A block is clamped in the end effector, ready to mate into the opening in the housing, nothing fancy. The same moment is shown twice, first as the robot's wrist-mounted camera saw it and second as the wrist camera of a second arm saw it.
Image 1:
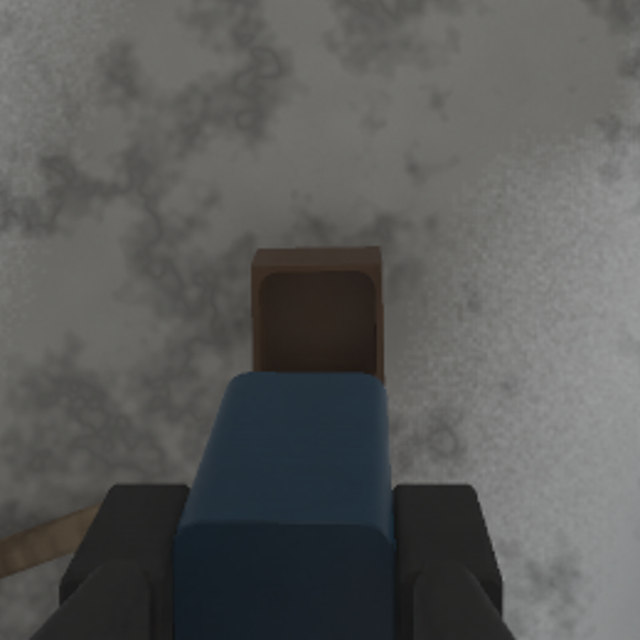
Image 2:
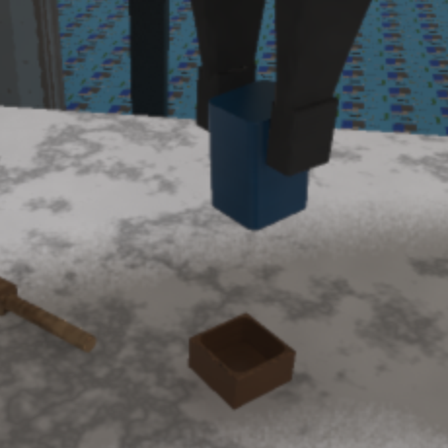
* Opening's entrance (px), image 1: [317, 329]
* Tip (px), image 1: [306, 450]
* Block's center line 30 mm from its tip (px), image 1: [286, 601]
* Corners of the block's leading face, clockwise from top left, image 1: [224, 371], [387, 372], [387, 529], [226, 526]
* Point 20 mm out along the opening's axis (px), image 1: [314, 365]
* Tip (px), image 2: [258, 205]
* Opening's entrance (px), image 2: [241, 343]
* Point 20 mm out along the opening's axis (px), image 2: [246, 299]
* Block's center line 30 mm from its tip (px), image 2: [259, 113]
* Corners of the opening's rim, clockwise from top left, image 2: [195, 337], [245, 314], [289, 349], [237, 375]
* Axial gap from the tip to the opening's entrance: 56.1 mm
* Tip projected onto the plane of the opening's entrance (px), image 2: [244, 342]
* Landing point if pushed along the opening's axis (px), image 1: [318, 324]
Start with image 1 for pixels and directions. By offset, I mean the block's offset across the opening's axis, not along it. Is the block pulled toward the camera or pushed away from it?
pulled
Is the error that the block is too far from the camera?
No
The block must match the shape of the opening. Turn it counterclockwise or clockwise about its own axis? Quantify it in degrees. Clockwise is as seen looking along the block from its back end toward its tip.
Counterclockwise, 1.0°
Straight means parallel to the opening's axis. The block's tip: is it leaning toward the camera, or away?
toward
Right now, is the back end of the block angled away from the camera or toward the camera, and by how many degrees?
Away from the camera, 4.4 degrees
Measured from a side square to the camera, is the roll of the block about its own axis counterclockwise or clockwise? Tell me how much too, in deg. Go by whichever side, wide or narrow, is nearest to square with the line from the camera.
Counterclockwise, 7.3°
